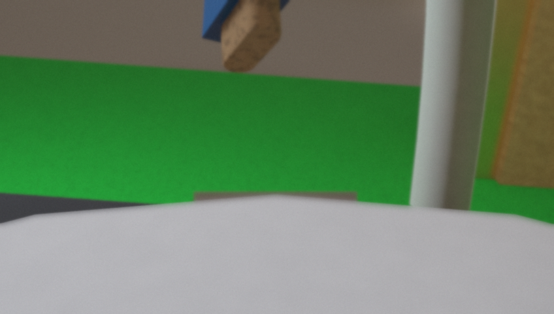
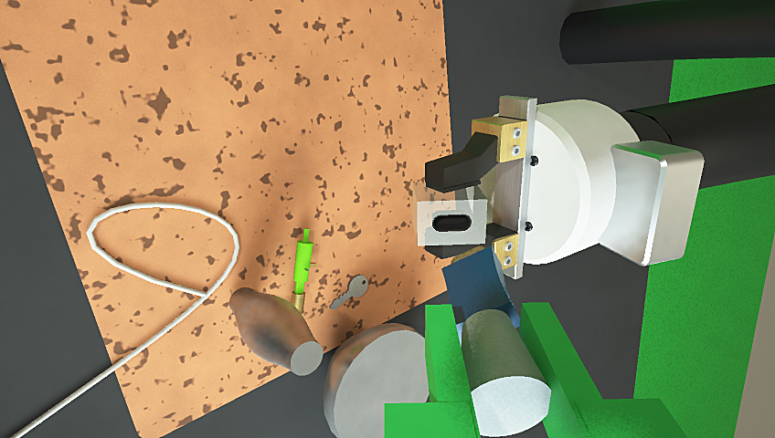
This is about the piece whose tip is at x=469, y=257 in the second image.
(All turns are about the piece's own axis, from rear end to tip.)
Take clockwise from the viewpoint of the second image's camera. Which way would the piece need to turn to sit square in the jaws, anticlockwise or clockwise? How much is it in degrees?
Clockwise, 28.2 deg
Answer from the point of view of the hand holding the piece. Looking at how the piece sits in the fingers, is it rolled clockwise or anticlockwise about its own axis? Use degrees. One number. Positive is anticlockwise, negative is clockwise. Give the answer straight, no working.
28.2
